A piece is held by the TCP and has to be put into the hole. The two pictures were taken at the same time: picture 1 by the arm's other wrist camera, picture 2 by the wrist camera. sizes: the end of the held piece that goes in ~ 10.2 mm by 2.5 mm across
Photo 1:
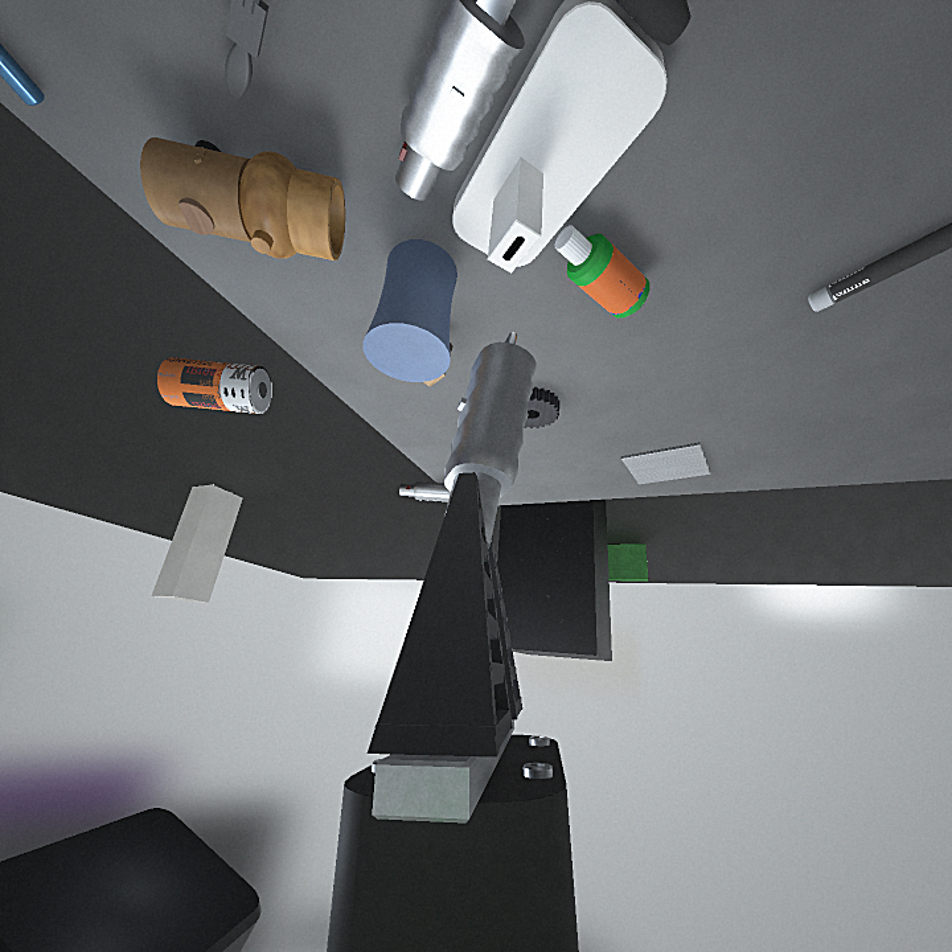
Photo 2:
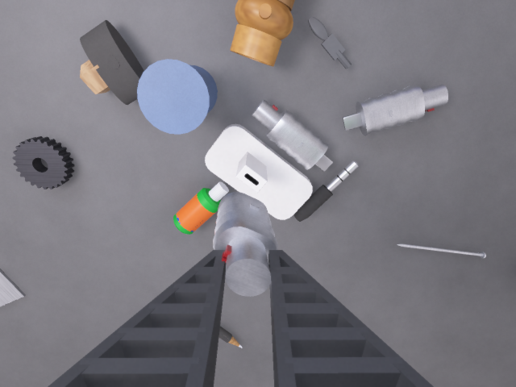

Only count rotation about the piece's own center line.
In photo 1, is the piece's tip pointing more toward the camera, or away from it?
away
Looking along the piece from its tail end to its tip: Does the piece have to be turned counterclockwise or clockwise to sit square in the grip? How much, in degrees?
27 degrees counterclockwise
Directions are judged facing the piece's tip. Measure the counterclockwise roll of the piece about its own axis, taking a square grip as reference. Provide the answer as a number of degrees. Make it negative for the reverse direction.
27
